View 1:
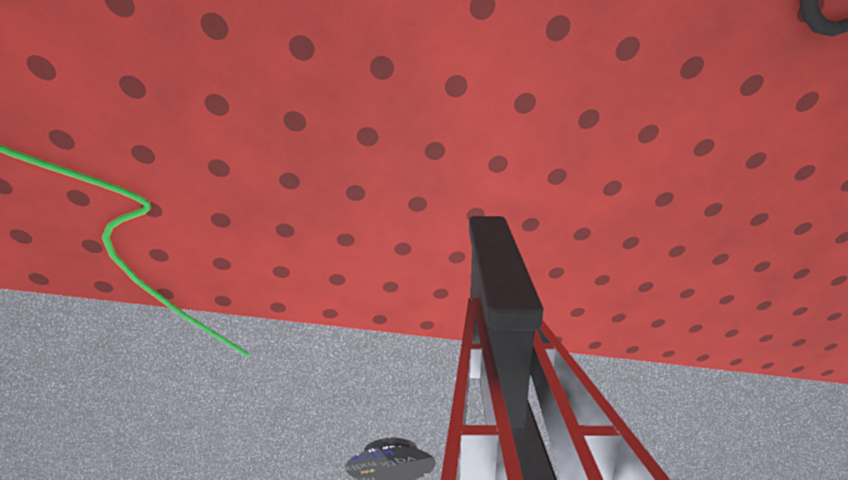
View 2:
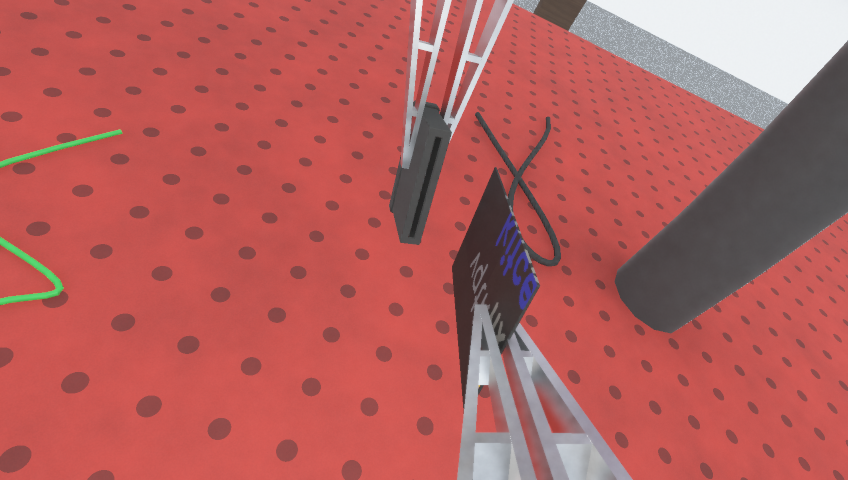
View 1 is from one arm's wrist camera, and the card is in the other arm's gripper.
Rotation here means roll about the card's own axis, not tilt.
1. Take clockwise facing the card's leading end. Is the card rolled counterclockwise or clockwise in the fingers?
counterclockwise
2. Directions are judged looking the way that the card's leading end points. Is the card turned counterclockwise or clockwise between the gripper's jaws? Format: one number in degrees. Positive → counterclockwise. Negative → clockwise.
-18
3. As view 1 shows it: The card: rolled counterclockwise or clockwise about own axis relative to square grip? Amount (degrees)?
18° counterclockwise
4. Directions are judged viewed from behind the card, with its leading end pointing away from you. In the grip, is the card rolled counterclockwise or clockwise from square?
clockwise
